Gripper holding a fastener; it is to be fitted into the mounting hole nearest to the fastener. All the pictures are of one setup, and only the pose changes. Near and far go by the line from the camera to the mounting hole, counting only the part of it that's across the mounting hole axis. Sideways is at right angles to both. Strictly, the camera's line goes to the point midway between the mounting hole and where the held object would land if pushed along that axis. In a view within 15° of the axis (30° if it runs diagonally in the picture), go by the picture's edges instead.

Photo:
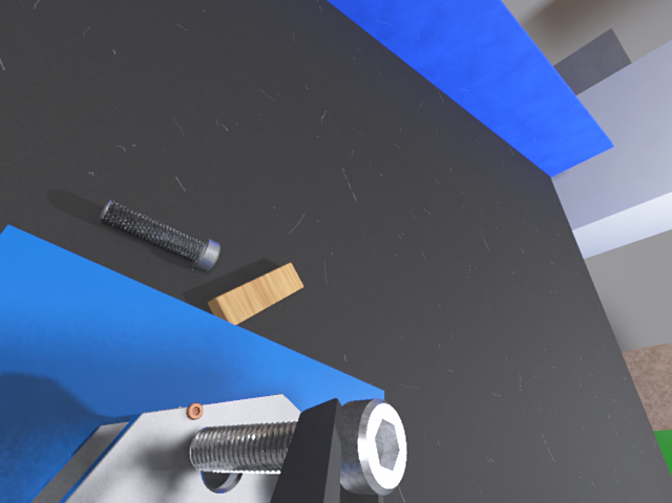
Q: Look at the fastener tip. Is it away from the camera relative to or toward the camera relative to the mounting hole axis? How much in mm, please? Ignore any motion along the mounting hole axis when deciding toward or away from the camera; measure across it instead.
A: toward, 8.4 mm
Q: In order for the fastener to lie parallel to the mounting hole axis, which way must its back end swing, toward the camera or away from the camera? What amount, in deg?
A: toward, 10°
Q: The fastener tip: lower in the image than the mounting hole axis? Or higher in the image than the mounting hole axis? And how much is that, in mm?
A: higher, 6.7 mm
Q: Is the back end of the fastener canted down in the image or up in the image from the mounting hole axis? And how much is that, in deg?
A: down, 3°
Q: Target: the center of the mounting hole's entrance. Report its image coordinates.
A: [223, 465]
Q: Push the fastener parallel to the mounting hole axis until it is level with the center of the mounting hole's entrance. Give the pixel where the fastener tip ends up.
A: [204, 448]
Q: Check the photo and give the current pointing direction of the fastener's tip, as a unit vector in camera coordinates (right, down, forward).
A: [-0.80, 0.27, 0.53]

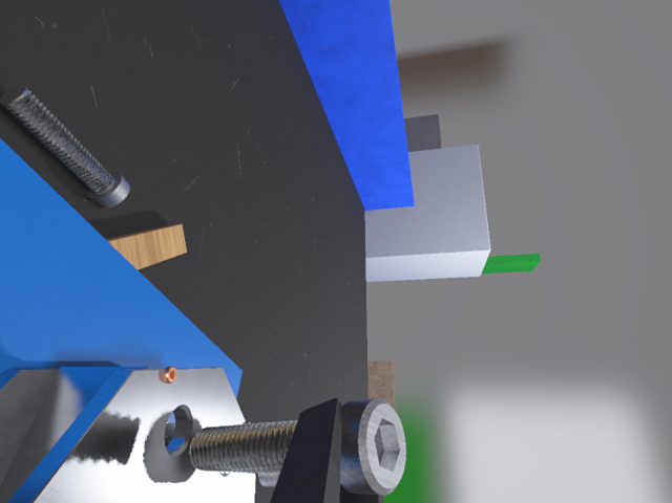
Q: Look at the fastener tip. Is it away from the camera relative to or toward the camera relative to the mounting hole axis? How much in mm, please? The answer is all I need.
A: toward, 1.3 mm
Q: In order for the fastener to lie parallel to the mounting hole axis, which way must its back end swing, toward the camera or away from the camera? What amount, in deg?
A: away, 24°
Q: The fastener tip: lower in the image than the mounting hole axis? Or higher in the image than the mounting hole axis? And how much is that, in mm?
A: lower, 6.3 mm
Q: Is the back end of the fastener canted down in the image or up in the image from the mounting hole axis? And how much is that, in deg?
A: up, 3°
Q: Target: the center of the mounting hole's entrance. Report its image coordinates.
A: [179, 429]
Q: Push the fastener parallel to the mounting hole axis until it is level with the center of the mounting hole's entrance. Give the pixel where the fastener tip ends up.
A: [174, 447]
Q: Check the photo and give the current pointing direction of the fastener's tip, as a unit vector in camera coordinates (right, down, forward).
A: [-0.80, 0.27, 0.53]

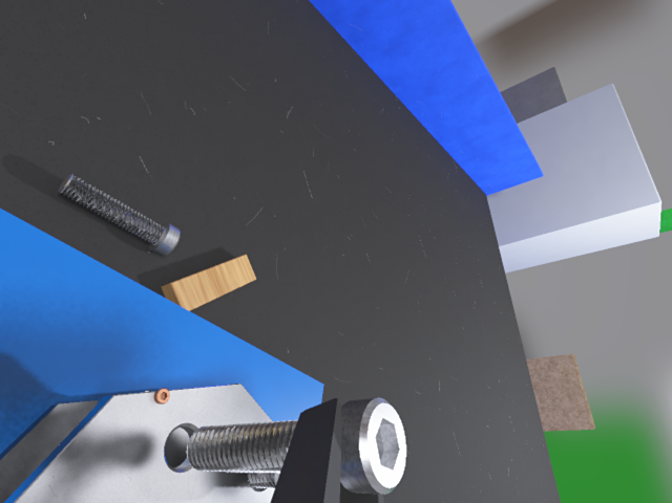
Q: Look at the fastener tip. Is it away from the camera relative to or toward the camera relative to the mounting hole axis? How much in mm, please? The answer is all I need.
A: toward, 6.9 mm
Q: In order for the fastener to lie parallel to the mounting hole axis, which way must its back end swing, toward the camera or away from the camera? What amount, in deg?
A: toward, 1°
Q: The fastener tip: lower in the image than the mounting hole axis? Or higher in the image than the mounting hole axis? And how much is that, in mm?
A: lower, 0.5 mm
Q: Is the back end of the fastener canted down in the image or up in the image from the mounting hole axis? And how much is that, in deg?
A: 0°
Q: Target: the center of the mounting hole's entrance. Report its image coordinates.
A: [184, 447]
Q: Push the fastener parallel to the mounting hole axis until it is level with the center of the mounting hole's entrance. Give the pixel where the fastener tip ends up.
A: [169, 448]
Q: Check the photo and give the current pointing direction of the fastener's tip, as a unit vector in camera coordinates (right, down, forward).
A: [-0.81, 0.27, 0.52]

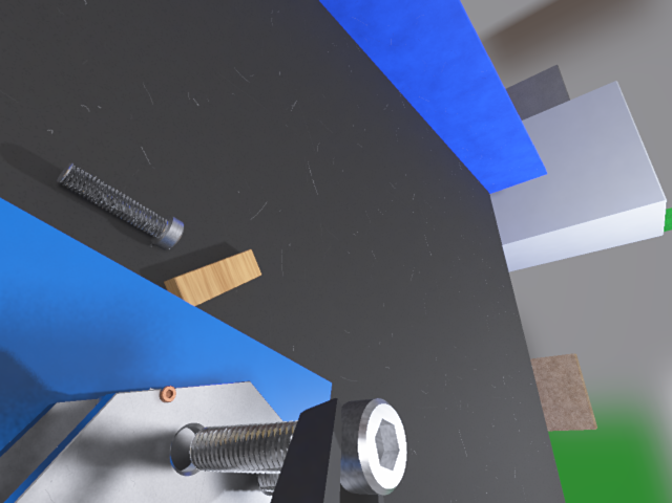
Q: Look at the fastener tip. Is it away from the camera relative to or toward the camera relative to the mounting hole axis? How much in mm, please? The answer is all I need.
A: 0.0 mm
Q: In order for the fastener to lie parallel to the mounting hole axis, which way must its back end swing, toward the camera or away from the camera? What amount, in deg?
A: 0°
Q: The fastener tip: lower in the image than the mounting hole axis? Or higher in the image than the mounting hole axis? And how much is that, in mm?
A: 0.0 mm
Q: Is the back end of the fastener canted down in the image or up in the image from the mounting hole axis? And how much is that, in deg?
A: 0°
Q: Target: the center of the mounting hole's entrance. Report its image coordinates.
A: [191, 448]
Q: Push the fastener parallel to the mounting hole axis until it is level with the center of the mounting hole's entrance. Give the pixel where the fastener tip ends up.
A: [191, 448]
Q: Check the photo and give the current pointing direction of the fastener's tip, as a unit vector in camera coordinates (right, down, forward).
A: [-0.80, 0.27, 0.53]

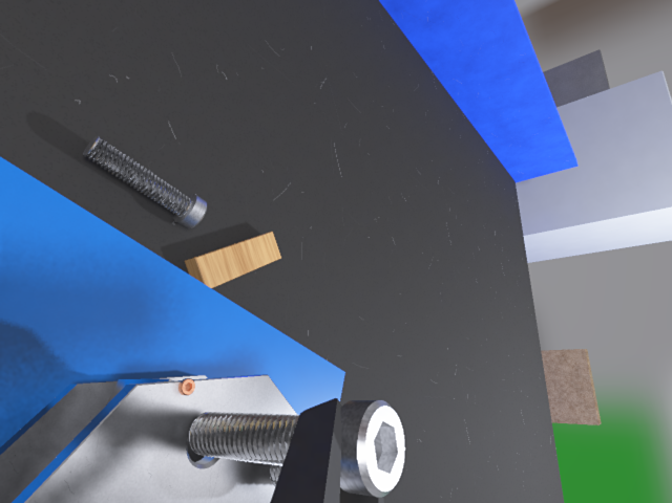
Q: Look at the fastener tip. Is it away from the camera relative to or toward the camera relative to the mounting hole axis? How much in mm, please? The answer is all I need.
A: toward, 4.1 mm
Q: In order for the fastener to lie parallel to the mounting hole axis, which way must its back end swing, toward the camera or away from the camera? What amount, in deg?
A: toward, 1°
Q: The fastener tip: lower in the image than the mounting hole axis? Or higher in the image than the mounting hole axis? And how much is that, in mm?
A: higher, 2.9 mm
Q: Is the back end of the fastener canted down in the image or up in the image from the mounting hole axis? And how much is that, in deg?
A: up, 1°
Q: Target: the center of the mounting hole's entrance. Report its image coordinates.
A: [207, 441]
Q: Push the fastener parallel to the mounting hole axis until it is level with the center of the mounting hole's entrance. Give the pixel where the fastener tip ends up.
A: [201, 432]
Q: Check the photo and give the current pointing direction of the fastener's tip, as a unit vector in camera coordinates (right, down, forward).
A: [-0.80, 0.20, 0.56]

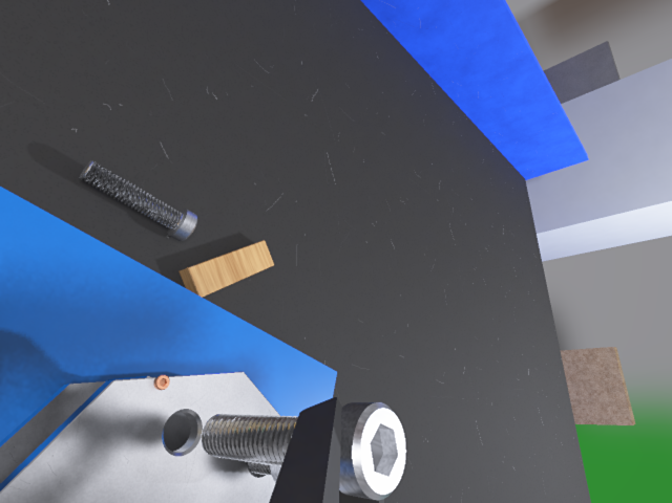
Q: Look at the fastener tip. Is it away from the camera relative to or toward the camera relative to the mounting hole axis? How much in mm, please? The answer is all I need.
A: 0.0 mm
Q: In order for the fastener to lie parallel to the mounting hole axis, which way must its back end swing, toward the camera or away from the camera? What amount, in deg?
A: 0°
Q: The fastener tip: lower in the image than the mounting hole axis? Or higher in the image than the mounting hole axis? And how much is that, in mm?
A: 0.0 mm
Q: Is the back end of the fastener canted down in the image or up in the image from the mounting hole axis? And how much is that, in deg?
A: 0°
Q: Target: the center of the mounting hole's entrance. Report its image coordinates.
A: [183, 432]
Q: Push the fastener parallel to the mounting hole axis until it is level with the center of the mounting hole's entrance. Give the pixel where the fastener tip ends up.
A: [183, 432]
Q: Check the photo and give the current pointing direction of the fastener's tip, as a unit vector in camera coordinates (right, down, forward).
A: [-0.75, 0.23, 0.62]

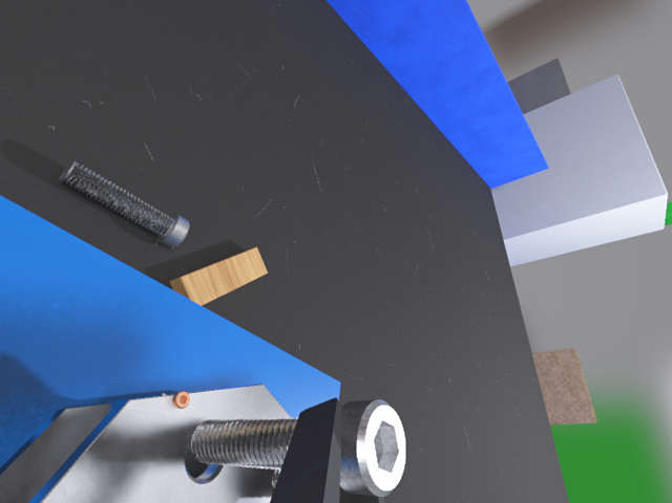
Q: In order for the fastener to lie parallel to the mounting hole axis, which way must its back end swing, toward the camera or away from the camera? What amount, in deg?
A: 0°
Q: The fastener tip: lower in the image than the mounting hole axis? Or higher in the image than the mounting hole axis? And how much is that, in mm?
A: higher, 5.2 mm
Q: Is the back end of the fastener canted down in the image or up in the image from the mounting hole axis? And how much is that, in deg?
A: down, 2°
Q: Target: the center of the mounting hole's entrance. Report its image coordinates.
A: [206, 455]
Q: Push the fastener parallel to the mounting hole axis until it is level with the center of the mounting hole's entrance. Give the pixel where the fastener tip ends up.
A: [207, 440]
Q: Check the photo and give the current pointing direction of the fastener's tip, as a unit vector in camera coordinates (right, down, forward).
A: [-0.80, 0.24, 0.56]

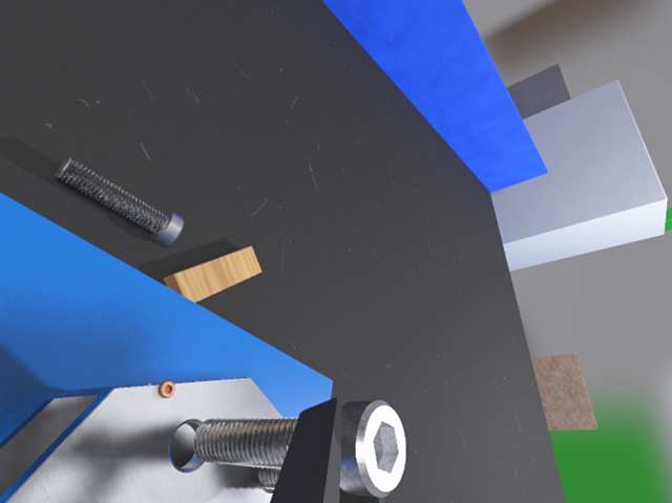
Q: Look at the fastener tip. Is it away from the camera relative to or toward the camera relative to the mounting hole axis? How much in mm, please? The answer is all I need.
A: away, 3.8 mm
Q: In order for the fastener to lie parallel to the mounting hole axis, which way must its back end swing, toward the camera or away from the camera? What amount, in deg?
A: away, 1°
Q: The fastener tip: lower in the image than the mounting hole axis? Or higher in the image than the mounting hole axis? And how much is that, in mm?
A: higher, 1.7 mm
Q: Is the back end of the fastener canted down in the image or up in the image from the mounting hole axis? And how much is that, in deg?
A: down, 3°
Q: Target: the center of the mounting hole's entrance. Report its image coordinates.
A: [190, 445]
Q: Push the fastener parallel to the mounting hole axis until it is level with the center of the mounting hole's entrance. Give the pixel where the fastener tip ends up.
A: [199, 440]
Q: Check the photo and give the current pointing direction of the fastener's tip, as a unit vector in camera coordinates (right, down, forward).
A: [-0.79, 0.24, 0.57]
